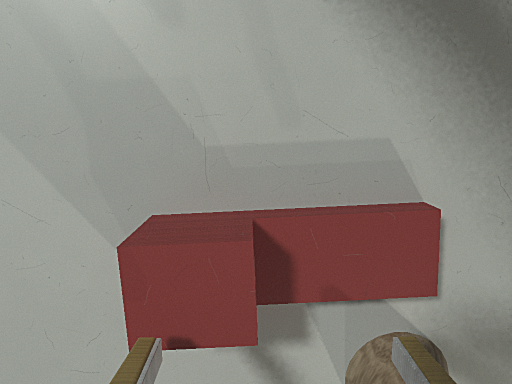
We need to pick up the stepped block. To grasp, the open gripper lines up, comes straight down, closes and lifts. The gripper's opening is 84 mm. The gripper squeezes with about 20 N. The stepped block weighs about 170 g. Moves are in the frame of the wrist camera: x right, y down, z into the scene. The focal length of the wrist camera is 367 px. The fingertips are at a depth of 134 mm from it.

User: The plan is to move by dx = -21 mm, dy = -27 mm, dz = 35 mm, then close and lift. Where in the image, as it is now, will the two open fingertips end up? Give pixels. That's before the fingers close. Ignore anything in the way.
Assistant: [135, 258] and [318, 257]

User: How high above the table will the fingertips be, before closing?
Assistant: 25 mm

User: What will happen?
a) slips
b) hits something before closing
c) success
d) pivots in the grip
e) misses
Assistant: c
